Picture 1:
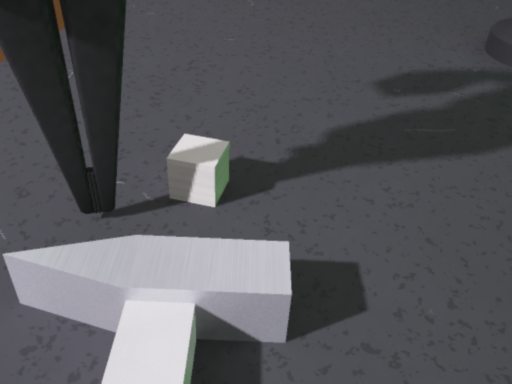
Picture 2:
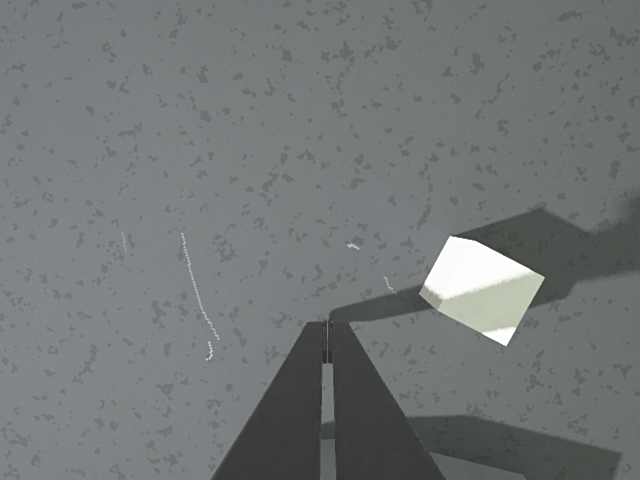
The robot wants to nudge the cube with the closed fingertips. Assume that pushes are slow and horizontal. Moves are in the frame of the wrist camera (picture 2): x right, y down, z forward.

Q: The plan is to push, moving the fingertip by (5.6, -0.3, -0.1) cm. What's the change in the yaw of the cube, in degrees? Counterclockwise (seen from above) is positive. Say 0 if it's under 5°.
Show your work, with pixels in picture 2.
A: The push goes from (327, 326) to (484, 317).
In picture 2, it goes mostly right.
The center of mass is at (475, 286). Projected to the push's height, it's at (468, 282).
The push's line passes below the center of mass.
Pushing right, below the center of mass, turns it counterclockwise.
Answer: 23

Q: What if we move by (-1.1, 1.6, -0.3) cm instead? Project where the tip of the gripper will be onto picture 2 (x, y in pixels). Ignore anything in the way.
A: (295, 374)
